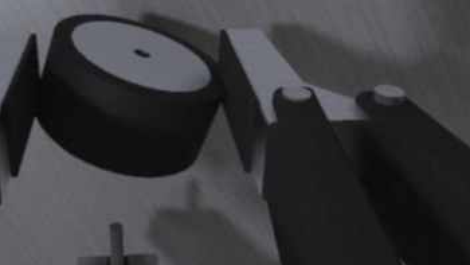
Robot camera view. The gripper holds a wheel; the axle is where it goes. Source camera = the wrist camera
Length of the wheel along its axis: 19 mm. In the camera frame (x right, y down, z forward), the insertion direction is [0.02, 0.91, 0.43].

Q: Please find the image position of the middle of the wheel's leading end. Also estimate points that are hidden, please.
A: (117, 125)

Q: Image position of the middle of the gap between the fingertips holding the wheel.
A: (128, 62)

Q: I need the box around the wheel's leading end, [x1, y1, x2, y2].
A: [33, 81, 197, 180]

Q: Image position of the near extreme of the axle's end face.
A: (116, 231)

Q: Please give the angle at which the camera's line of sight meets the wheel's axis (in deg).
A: 60°

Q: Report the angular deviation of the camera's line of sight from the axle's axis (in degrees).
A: 49°

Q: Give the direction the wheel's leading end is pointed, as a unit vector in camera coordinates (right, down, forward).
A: [-0.30, 0.87, 0.40]

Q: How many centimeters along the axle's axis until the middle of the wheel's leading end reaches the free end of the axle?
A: 2.8 cm

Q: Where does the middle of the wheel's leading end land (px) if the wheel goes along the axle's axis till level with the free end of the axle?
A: (120, 219)

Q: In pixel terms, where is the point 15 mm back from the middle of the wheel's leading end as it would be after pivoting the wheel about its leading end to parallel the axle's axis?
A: (115, 67)

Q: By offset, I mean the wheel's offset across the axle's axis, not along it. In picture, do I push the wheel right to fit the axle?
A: No

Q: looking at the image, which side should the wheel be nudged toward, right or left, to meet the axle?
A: left

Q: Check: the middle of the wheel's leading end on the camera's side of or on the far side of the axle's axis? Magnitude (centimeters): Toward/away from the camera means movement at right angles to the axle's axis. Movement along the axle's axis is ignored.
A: Far side, 0.3 cm

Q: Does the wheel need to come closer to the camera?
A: Yes.

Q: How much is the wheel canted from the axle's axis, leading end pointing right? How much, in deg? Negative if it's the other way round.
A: -18

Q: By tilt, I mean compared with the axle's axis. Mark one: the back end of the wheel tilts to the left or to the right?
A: right

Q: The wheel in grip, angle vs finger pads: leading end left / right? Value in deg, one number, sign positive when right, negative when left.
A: -18
